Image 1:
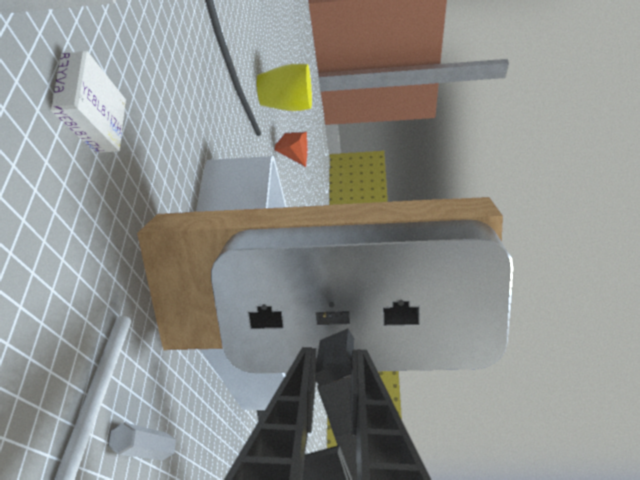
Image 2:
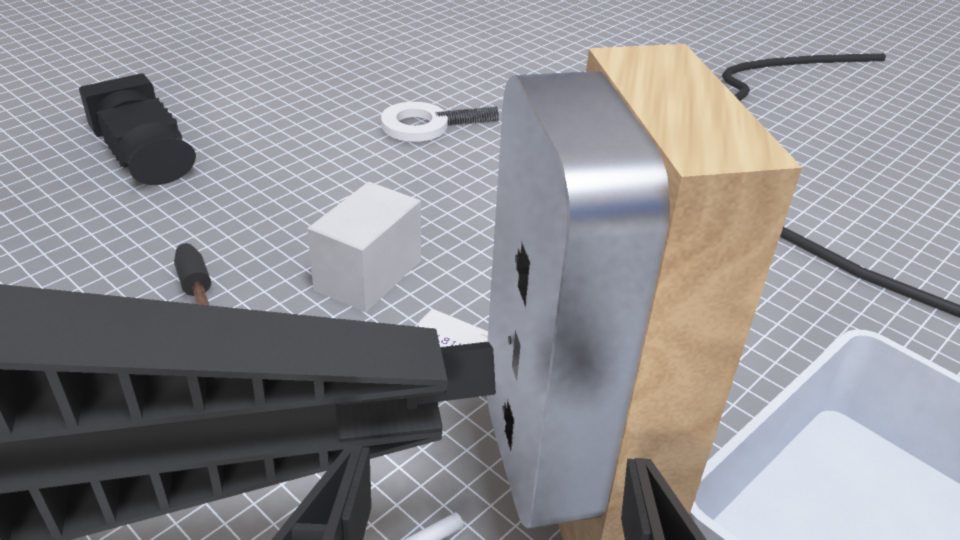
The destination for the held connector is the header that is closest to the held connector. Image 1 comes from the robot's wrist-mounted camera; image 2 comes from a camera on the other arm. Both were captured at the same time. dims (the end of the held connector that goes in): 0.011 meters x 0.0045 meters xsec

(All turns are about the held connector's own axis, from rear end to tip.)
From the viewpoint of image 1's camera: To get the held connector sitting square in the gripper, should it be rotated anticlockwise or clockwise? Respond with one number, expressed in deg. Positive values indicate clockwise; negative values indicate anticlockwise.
+30
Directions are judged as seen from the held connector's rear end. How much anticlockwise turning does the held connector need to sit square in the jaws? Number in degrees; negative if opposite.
-30
